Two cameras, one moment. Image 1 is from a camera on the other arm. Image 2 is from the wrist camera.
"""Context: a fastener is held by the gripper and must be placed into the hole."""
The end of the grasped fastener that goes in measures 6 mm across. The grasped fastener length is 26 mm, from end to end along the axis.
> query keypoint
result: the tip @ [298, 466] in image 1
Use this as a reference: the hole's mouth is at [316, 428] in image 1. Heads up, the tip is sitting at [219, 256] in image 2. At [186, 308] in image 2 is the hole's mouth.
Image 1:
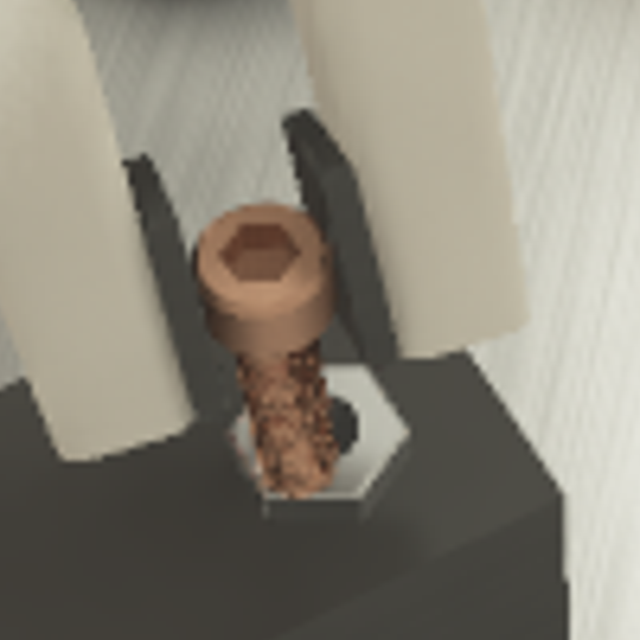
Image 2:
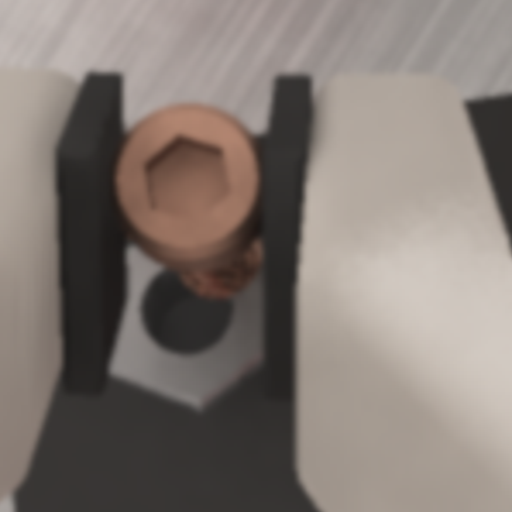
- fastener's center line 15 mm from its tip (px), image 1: [277, 348]
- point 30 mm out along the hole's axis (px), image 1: [270, 176]
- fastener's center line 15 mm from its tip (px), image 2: [202, 214]
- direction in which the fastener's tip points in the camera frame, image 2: [0.03, 0.22, 0.98]
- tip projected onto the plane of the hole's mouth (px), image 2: [220, 260]
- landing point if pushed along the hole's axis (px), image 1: [300, 474]
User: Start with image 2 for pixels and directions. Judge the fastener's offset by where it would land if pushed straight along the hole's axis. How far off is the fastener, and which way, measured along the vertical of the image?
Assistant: 3.4 mm toward the top
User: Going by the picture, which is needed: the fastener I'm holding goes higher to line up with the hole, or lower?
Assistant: lower
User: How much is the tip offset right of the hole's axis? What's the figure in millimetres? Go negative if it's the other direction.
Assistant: 2.3
